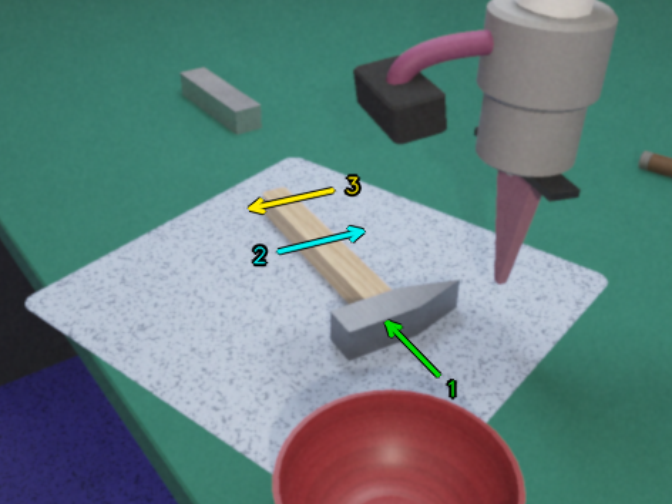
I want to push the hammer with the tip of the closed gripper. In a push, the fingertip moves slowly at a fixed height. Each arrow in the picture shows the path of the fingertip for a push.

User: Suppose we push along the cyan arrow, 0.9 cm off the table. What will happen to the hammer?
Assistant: It slides, and turns clockwise by about 25° (seen from above).
